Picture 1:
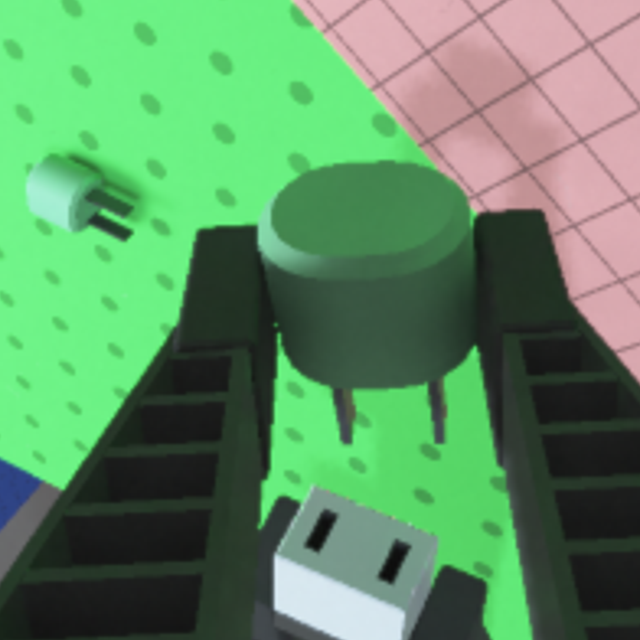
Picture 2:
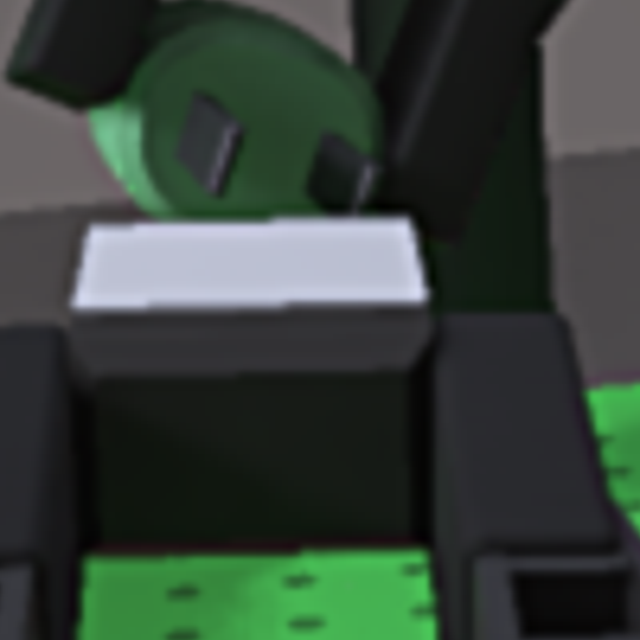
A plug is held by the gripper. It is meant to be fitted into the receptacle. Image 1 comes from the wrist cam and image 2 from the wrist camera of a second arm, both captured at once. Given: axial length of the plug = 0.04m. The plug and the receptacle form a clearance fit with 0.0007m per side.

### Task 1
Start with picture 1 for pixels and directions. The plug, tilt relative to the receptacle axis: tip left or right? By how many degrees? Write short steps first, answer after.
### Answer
Tip at (394, 428)
30 mm back along its center line: (371, 269)
If it were straight, that would be at (410, 292)
The difference has a component of 41.5 px left
At about 8.24 px/mm, that's 41.5 / 8.24 = 5.0 mm
Its rear end leans asin(5.0 / 30) = 10° that way, so its tip points right
=> 10 degrees right
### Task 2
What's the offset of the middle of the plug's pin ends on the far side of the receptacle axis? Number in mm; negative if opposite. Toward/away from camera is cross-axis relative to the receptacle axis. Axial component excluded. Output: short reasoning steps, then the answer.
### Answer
Picture 1: tip at (394, 428), receptacle at (357, 545)
Picture 2: tip at (297, 182), receptacle at (252, 319)
Let g be the gap along the axis, d the offset away from picture 1's camera, and s the offset to the right in picture 1
s ≈ 3.7 mm
In picture 1 it looks 16.0 mm out along the axis: 0.47 g + 0.88 d - 0.02 s = 16.0
In picture 2 it looks 11.7 mm out along the axis: 0.31 g - 0.9 d - 0.29 s = 11.7
Solving: g = 36.9 mm, d = -1.5 mm
=> -1.5
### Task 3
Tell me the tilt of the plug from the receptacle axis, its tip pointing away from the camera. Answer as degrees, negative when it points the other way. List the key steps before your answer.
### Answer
Tip at (394, 428)
30 mm back along its center line: (371, 269)
If it were straight, that would be at (410, 292)
The difference has a component of 22.2 px away from the camera
At about 6.36 px/mm, that's 22.2 / 6.36 = 3.5 mm
Its rear end leans asin(3.5 / 30) = 7° that way, so its tip points toward the camera
=> -7
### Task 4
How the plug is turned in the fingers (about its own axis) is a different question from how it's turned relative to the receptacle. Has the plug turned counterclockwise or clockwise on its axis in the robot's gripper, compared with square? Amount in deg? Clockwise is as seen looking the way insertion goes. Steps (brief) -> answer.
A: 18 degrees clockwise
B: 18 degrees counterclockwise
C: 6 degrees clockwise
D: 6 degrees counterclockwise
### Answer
Across its tip, its midline runs from (343, 429) to (446, 427)
Square in the fingers, that would run from (343, 433) to (446, 423)
So it's rolled about 6° clockwise
=> C
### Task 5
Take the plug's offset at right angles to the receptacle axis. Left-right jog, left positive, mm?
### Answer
3.7 mm
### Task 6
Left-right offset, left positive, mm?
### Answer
-3.7 mm
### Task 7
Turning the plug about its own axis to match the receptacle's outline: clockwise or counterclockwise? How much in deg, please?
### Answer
20 degrees clockwise
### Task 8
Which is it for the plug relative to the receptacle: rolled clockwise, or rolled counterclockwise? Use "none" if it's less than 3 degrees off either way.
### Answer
Counterclockwise
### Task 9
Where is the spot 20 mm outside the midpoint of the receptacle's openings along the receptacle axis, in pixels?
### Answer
(363, 480)
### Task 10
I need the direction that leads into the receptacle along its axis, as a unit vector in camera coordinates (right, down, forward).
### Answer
[-0.04, 0.66, 0.75]
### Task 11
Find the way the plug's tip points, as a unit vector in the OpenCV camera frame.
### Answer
[0.11, 0.75, 0.65]
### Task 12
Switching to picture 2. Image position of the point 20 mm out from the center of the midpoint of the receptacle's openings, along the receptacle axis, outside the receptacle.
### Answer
(251, 240)
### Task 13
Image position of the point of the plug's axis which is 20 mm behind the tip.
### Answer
(251, 139)
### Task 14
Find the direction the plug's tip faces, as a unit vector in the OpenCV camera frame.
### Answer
[0.20, 0.24, -0.95]
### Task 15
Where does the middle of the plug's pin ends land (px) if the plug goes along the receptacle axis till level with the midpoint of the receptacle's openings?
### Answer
(307, 317)
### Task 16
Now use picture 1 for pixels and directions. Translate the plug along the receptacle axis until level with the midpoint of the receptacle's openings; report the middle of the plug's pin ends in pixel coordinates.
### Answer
(380, 556)
